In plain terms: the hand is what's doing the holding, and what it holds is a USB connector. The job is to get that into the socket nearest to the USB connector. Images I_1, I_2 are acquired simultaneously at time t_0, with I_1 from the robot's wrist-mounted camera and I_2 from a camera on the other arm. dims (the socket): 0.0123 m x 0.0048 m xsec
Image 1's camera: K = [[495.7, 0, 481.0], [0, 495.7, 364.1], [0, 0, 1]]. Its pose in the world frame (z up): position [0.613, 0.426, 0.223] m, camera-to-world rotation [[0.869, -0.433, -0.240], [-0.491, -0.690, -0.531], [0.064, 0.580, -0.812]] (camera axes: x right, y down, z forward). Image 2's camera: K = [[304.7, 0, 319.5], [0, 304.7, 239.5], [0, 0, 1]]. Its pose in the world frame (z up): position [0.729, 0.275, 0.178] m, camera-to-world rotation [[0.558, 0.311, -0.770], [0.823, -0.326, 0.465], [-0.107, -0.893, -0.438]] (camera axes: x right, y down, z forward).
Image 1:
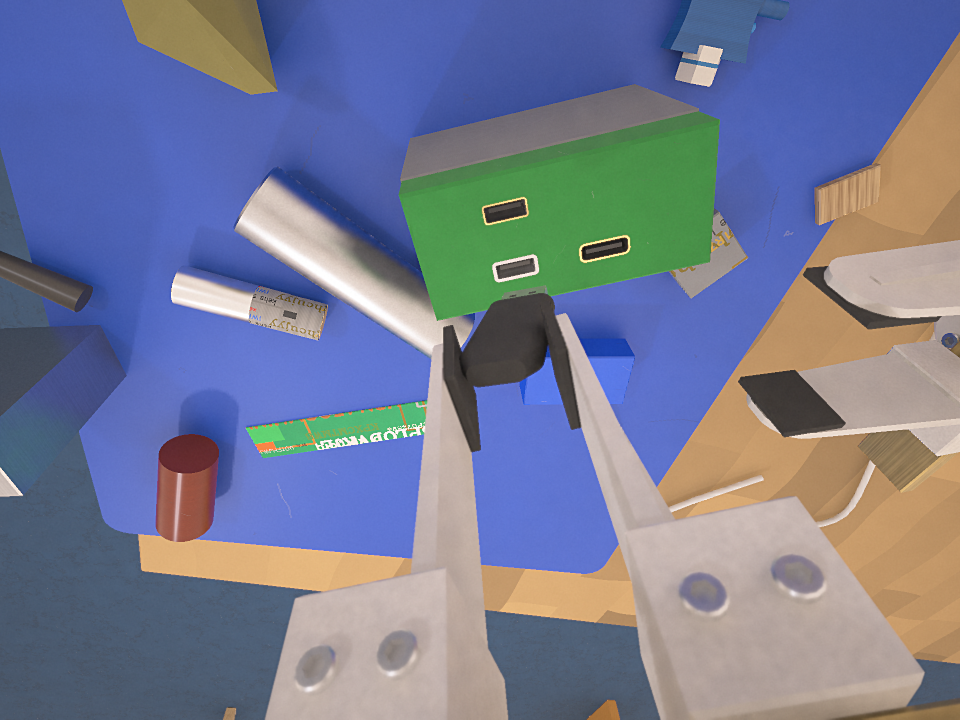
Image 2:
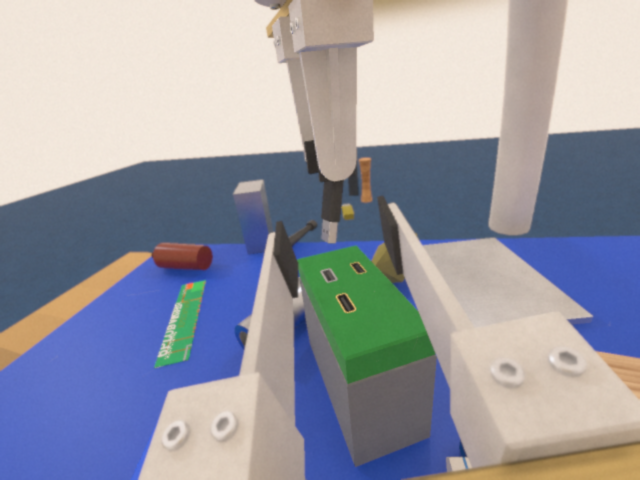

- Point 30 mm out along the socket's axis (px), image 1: [529, 315]
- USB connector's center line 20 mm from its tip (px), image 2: [331, 205]
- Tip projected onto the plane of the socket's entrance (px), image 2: [331, 275]
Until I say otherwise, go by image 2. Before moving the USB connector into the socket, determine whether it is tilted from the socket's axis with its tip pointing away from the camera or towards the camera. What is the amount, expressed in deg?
15.4° towards
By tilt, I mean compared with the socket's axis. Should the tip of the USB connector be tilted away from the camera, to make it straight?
Yes
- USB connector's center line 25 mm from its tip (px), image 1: [515, 325]
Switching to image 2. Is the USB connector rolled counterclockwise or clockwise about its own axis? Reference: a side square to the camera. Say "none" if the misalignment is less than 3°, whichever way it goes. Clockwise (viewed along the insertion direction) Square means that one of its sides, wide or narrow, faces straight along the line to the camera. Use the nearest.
Counterclockwise
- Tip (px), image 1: [526, 296]
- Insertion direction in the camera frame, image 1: [-0.06, -0.58, 0.81]
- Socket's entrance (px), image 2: [328, 275]
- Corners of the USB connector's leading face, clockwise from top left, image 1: [503, 292], [546, 284], [549, 300], [507, 307]
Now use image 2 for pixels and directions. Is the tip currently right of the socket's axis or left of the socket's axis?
Right
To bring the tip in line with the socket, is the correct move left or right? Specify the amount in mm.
2 mm left
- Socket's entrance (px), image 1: [515, 268]
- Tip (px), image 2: [328, 241]
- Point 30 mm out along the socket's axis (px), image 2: [323, 229]
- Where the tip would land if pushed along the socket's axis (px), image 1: [516, 263]
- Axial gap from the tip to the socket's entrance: 23 mm
